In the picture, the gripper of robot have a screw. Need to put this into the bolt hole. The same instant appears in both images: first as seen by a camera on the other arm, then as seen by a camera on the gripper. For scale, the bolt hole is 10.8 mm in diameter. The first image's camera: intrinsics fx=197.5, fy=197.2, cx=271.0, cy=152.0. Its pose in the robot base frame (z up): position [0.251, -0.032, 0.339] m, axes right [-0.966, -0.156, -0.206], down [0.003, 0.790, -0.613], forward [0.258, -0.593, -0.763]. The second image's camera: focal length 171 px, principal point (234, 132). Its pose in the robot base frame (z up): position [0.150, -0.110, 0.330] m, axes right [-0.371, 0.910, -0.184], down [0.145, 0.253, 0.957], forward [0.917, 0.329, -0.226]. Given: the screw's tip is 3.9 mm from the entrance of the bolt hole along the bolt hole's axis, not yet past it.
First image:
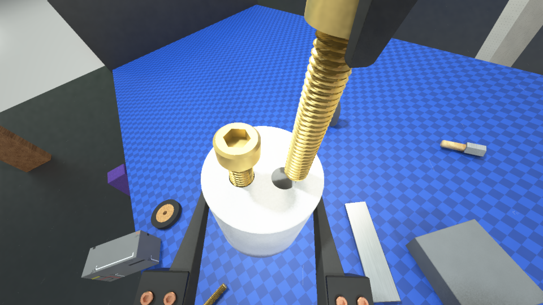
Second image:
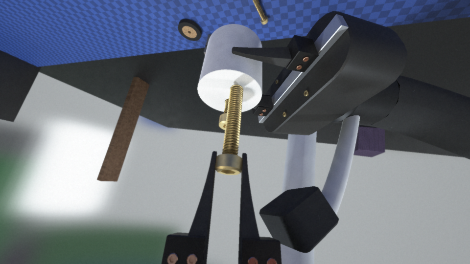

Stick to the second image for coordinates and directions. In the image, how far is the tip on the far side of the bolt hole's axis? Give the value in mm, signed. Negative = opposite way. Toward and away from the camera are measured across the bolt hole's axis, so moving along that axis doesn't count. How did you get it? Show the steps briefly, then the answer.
The second image: tip at (236, 89), bolt hole at (236, 89)
The first image: tip at (295, 171), bolt hole at (283, 177)
Let g be the gap along the axis, d the offset away from the second image's camera, and s the offset to the right in the second image
s ≈ 0.0 mm
In the second image it looks -0.2 mm out along the axis: 0.75 g + 0.66 d = -0.2
In the first image it looks 4.2 mm across the axis (right is positive): -0.91 d + 0.42 s = 4.2
Solving: g = 3.8 mm, d = -4.6 mm
=> -4.6
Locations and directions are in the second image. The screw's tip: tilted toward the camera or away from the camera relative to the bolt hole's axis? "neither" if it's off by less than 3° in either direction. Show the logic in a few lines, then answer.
Tip at (236, 89)
50 mm back along its center line: (230, 151)
If it were straight, that would be at (230, 151)
The difference has a component of 0.4 px toward the camera
At about 0.59 px/mm, that's 0.4 / 0.59 = 0.7 mm
Its back end leans asin(0.7 / 50) = 1° that way, so its tip points away from the camera
=> neither
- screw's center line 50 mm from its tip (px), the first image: (336, 46)
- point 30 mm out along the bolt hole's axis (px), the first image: (294, 129)
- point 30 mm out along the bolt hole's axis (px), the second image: (233, 122)
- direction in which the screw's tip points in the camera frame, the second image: [0.08, -0.88, 0.47]
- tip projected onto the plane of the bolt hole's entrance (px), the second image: (237, 85)
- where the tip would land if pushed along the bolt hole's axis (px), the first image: (294, 176)
